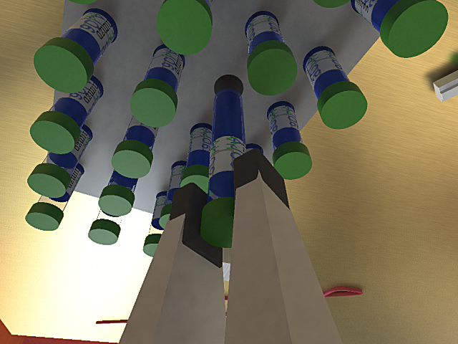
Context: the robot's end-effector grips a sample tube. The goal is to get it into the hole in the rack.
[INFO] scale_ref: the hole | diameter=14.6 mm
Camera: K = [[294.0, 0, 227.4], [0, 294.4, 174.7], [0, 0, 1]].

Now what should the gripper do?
It's lined up and straight, so guide it straight in.
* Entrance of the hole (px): [228, 88]
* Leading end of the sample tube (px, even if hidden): [228, 100]
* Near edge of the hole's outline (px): [228, 74]
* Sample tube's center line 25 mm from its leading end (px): [228, 132]
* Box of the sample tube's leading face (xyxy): [215, 88, 241, 111]
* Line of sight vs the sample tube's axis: 30 degrees
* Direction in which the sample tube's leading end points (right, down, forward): [0.00, -0.70, 0.71]
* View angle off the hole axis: 28 degrees
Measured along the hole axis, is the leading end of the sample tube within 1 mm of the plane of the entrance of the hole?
No
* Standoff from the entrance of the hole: 1.03 cm
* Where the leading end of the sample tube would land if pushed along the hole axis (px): [228, 89]
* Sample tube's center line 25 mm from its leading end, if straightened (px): [228, 132]
